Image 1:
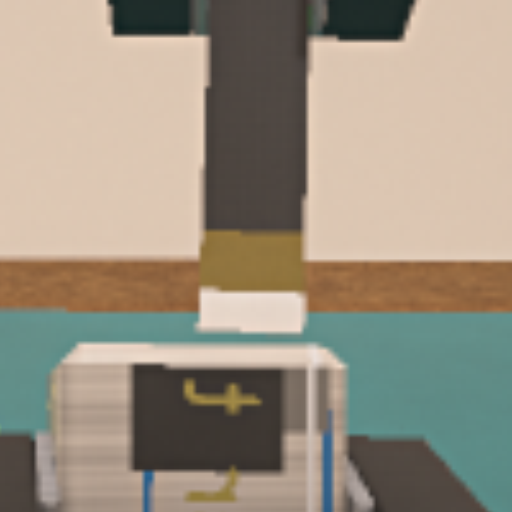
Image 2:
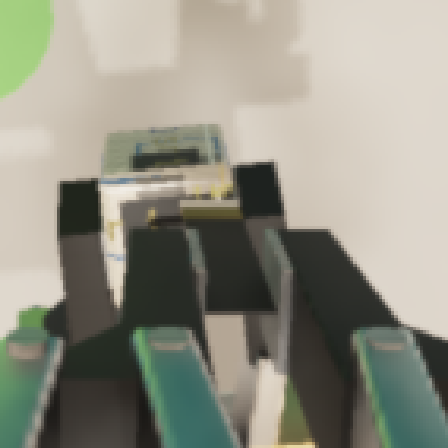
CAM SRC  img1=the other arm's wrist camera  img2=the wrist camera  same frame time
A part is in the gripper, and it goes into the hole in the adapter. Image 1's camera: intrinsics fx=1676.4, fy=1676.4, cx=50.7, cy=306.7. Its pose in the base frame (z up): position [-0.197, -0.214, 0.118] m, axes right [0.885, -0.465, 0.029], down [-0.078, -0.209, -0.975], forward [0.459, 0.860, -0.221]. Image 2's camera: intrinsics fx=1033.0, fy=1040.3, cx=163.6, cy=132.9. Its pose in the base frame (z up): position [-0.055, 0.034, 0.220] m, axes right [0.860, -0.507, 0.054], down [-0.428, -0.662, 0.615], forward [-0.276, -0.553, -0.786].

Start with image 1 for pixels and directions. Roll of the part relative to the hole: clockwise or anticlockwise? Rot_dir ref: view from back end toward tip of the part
Clockwise
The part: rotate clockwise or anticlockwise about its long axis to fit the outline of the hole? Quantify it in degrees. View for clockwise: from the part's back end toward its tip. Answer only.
Anticlockwise, 7.1°
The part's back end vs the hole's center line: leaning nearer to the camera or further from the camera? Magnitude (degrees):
Further, 6.0°
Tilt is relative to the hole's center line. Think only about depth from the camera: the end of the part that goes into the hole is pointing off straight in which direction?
Toward the camera
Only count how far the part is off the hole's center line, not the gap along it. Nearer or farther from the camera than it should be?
farther
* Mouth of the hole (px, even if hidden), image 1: (198, 356)
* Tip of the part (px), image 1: (250, 332)
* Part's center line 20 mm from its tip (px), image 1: (255, 135)
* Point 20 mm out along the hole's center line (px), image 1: (199, 148)
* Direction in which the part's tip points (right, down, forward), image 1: [-0.05, 0.98, -0.19]
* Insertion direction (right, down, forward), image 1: [-0.01, 1.00, -0.09]
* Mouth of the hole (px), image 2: (178, 220)
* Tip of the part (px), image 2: (208, 202)
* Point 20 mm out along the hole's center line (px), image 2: (183, 271)
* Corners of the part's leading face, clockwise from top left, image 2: (180, 199), (236, 200), (236, 205), (180, 204)
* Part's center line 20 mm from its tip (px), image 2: (219, 241)
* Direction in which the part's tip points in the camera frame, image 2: [-0.05, -0.25, 0.97]
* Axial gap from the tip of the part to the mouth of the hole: 2.6 mm
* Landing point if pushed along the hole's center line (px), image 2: (207, 196)
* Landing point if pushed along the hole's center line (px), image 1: (250, 359)
